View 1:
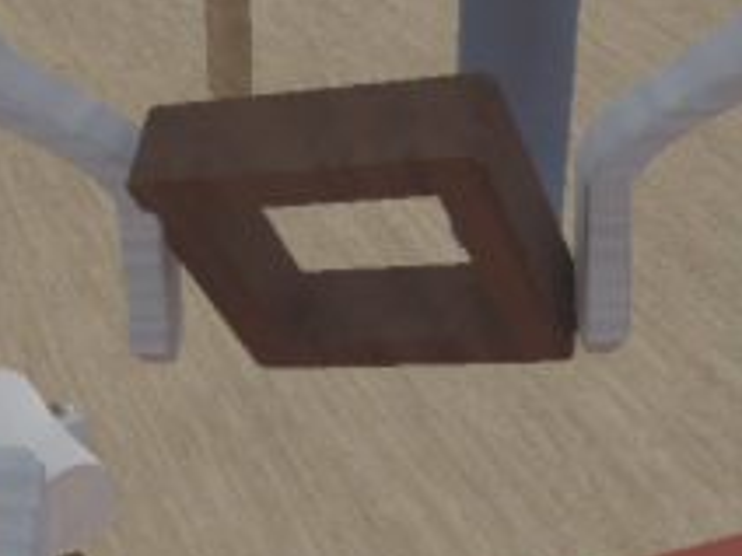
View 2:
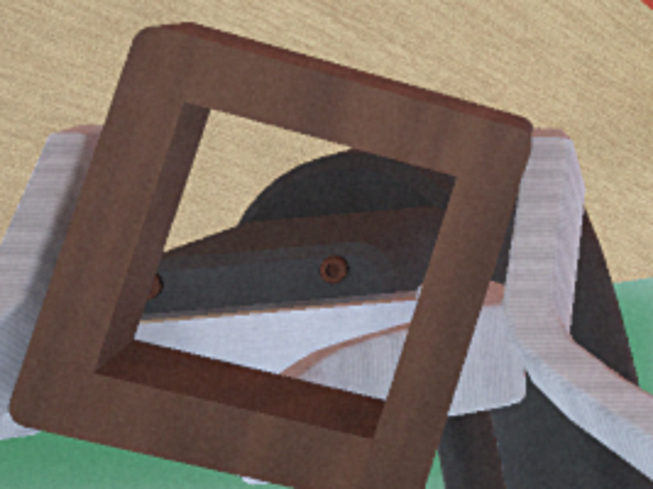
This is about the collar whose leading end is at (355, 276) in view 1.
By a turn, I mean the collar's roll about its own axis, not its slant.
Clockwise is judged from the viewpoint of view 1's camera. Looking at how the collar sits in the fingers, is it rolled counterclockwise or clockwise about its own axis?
counterclockwise
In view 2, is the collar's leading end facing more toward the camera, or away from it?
away
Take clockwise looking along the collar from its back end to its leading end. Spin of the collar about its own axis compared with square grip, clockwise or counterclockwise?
clockwise
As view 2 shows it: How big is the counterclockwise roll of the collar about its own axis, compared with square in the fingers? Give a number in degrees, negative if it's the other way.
-16.8
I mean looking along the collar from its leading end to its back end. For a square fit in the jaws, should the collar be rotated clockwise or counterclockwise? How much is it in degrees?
clockwise, 16.8°
